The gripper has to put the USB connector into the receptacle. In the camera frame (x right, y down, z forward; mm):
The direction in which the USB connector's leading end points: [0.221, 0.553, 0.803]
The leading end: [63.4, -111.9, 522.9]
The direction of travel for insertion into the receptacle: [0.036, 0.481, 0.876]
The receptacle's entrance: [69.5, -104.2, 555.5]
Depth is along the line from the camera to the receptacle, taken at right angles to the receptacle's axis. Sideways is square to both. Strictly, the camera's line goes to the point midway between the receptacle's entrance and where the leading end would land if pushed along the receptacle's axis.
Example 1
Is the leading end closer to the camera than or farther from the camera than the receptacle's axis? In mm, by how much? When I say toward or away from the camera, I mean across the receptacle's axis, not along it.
9.6 mm closer
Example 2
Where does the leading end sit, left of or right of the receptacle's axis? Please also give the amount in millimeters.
3.6 mm left
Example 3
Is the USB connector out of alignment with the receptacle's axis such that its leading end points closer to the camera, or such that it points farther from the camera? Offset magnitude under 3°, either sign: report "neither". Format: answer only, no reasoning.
Closer
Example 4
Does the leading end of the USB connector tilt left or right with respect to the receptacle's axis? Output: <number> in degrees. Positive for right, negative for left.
11
